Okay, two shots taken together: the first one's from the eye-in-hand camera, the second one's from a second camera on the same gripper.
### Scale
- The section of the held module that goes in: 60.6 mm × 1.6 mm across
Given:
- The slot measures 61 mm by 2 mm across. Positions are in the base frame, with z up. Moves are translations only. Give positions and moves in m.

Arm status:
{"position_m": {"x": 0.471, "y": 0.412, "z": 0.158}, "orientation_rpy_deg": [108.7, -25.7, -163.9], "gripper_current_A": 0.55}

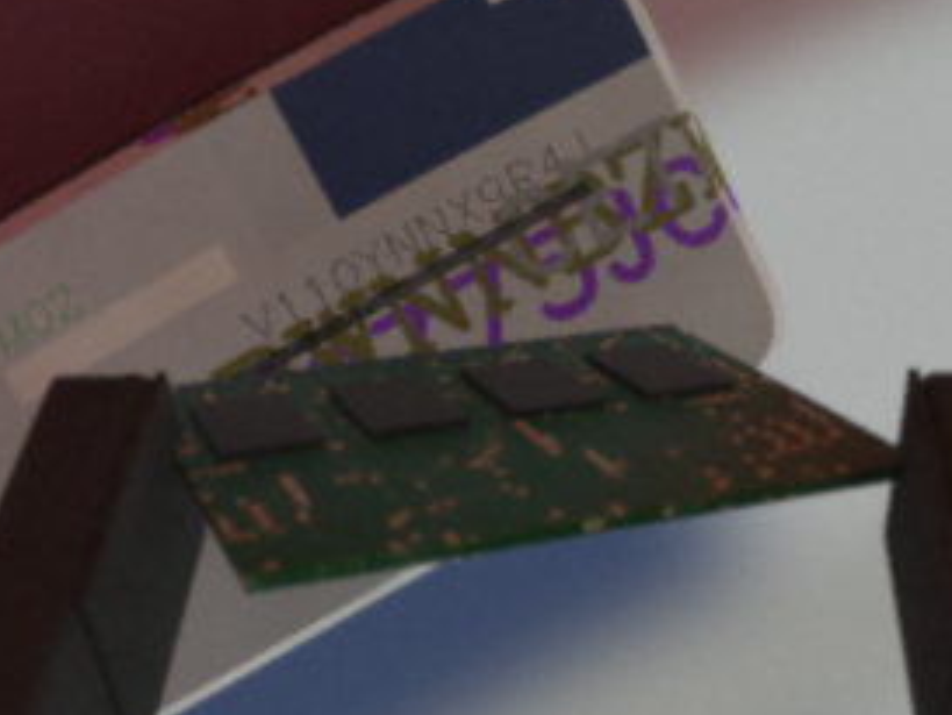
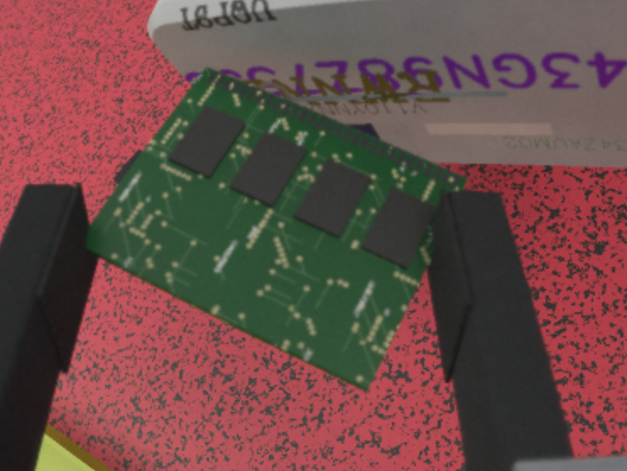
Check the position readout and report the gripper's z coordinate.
0.158
